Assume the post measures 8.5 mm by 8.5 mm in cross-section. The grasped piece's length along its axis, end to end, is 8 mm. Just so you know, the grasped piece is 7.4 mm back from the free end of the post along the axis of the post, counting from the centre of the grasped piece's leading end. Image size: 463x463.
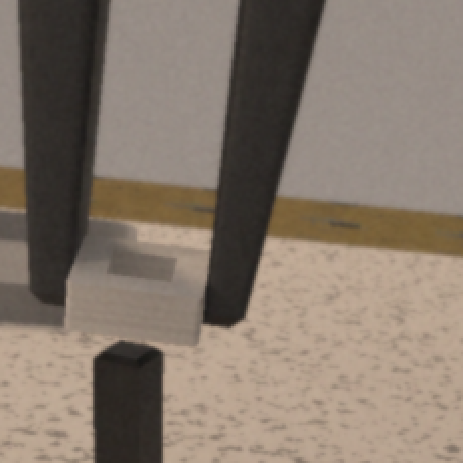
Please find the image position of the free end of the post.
(128, 349)

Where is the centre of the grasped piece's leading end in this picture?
(138, 313)

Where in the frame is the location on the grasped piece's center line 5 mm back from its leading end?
(141, 284)

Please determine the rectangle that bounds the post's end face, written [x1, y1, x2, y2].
[101, 339, 155, 359]

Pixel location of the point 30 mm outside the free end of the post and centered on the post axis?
(128, 165)

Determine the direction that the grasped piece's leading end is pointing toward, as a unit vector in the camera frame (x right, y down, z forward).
[-0.14, 0.84, 0.53]

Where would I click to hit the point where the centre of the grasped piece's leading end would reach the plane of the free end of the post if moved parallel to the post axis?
(138, 358)

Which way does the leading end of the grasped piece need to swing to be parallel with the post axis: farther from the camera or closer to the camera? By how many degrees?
4 deg closer

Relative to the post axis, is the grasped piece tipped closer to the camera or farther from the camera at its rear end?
Closer

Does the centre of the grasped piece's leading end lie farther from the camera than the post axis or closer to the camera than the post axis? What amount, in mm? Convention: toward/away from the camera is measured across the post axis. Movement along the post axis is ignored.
4 mm closer

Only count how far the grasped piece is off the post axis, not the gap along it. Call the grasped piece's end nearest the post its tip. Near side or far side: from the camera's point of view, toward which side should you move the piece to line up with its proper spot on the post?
Far side

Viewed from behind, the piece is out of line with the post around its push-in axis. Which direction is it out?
Counterclockwise

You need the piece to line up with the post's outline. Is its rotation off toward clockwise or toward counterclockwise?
It's off toward counterclockwise.

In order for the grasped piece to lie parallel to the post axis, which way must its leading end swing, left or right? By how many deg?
4 deg right

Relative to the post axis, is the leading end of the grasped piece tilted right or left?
Left
